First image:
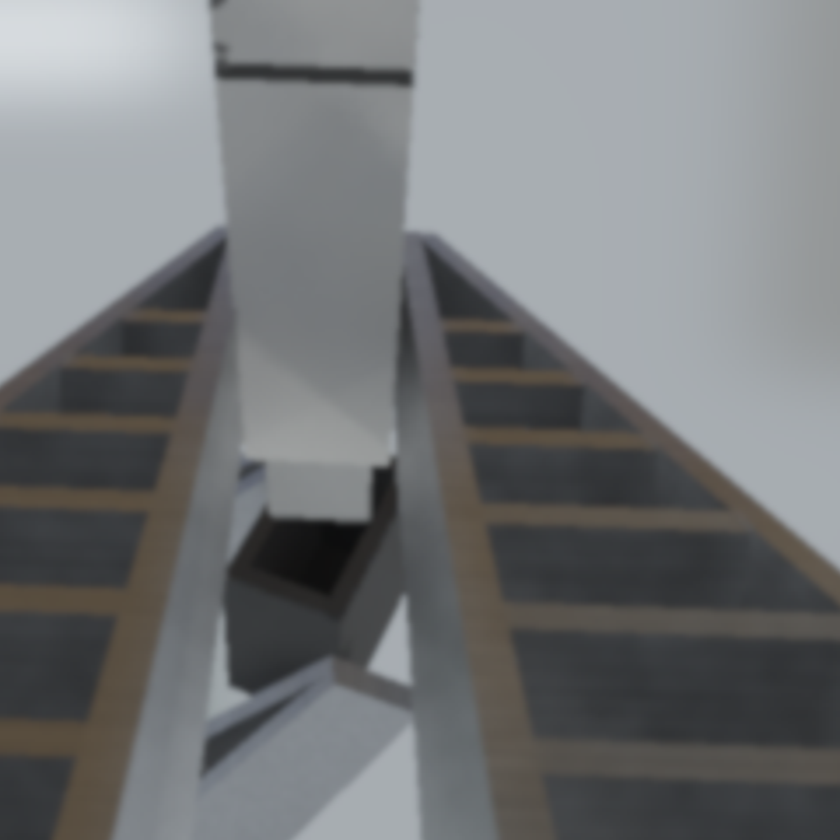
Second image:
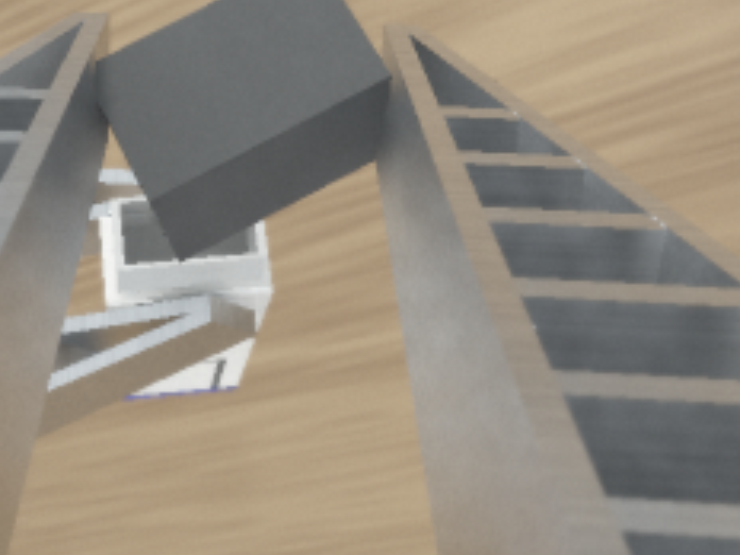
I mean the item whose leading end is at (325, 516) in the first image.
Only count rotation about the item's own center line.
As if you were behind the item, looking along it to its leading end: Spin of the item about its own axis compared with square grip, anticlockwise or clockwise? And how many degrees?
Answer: 30 degrees anticlockwise

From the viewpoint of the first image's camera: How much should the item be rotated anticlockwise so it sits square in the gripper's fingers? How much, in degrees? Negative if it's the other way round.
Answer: +30

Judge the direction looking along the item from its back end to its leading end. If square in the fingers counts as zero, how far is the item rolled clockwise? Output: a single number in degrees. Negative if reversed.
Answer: -30

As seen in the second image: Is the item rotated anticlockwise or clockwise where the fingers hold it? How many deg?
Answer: 30 degrees anticlockwise
